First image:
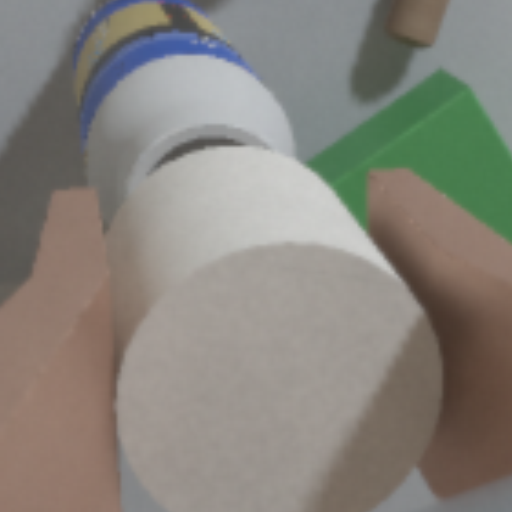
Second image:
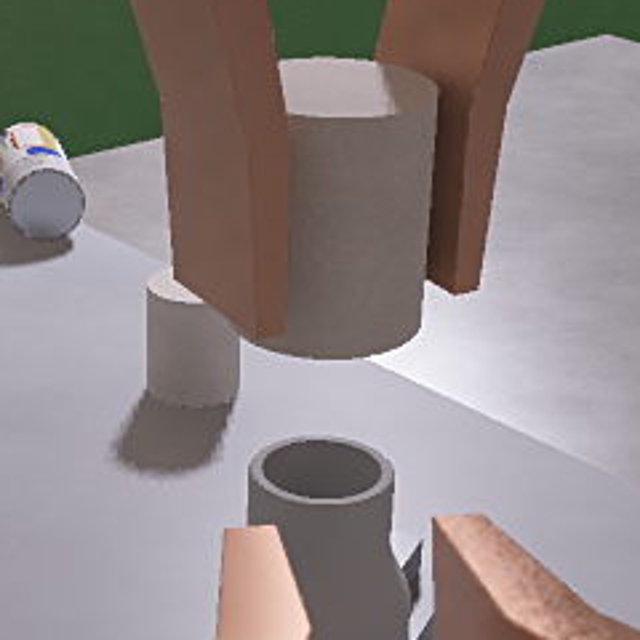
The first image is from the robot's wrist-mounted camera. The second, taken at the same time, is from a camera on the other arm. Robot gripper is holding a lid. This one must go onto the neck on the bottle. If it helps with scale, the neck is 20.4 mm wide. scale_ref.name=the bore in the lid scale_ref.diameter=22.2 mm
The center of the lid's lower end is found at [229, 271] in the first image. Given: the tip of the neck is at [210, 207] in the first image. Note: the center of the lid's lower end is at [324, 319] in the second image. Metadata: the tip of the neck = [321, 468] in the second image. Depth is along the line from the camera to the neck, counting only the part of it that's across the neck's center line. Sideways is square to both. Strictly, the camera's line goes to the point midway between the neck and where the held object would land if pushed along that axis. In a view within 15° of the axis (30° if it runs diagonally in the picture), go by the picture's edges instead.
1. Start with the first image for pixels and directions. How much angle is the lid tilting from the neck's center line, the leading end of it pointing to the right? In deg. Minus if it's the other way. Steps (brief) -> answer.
Leading end at [229, 271]
30 mm back along its center line: [278, 391]
If it were straight, that would be at [279, 391]
The difference has a component of 0.7 px to the left
At about 12.72 px/mm, that's 0.7 / 12.72 = 0.1 mm
Its back end leans asin(0.1 / 30) = 0° that way
Answer: 0
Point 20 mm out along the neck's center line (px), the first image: [234, 260]
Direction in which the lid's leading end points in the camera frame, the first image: [-0.07, -0.17, 0.98]
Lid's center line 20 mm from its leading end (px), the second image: [330, 175]
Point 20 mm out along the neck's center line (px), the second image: [328, 338]
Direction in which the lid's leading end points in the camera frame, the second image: [-0.02, 0.90, 0.44]
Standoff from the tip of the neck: 23.0 mm
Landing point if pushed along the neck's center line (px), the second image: [317, 470]
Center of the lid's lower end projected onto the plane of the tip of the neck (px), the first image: [203, 208]
